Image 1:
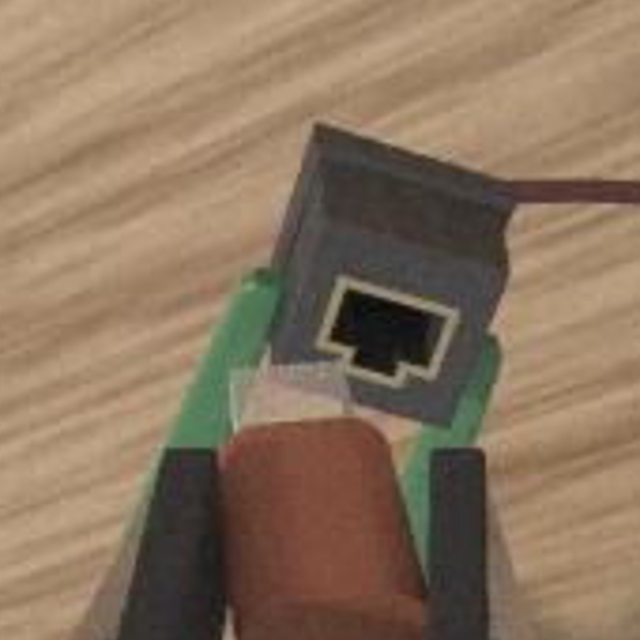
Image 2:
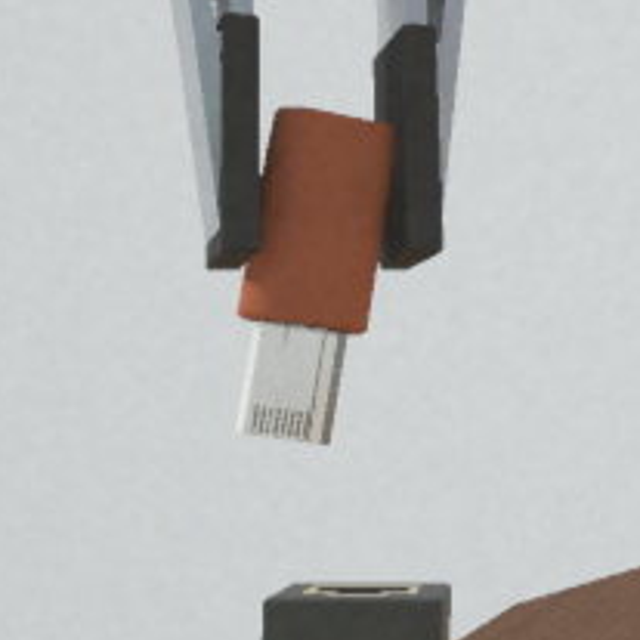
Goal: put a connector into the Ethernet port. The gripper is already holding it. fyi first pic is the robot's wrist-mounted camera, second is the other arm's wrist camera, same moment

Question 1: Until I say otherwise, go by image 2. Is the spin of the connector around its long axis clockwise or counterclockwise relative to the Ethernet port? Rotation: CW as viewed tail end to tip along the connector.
Counterclockwise
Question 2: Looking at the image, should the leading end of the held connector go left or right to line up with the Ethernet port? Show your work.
Tip at (282, 438), Ethernet port at (362, 589)
Gap along the axis ≈ 19.2 mm
Pushed straight in, it lands at (275, 590)
Its miss has a component of 87.3 px left
Scale that way ≈ 7.78 px/mm
Offset = 87.3 / 7.78 = 11.2 mm
Answer: Right
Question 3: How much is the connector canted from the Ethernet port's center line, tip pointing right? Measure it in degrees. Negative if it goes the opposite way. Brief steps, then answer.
Tip at (282, 438)
30 mm back along its center line: (319, 218)
If it were straight, that would be at (291, 216)
The difference has a component of 28.1 px right
At about 7.36 px/mm, that's 28.1 / 7.36 = 3.8 mm
Its tail end leans asin(3.8 / 30) = 7° that way, so its tip points left
Answer: -7
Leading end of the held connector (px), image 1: (286, 391)
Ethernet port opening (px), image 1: (387, 328)
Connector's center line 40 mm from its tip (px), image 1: (333, 626)
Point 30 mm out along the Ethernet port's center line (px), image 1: (394, 466)
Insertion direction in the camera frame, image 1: [-0.05, -0.57, 0.82]
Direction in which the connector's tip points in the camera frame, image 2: [-0.13, 0.97, -0.23]
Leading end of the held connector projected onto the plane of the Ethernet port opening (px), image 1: (290, 307)
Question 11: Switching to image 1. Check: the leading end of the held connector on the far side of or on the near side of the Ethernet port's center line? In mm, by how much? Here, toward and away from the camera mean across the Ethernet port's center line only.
Near side, 2.6 mm
